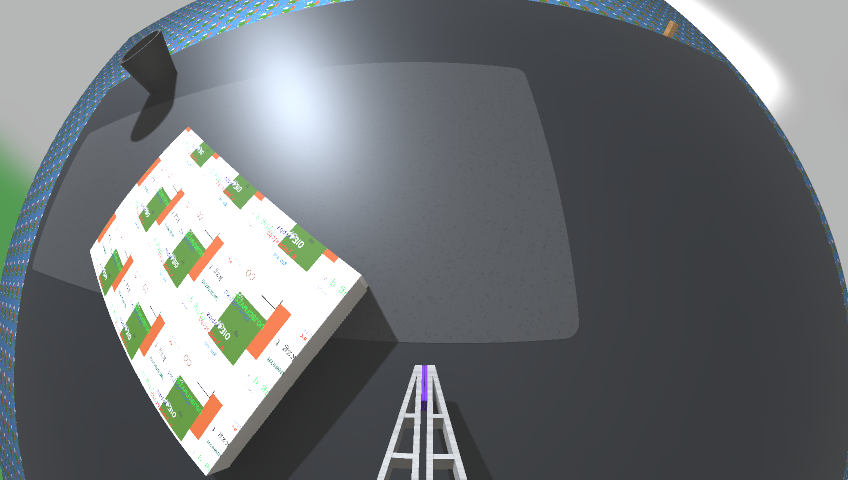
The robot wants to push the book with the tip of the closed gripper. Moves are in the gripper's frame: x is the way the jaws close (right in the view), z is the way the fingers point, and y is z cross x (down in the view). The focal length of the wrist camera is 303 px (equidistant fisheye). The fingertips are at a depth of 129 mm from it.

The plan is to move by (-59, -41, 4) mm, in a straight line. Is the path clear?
Yes
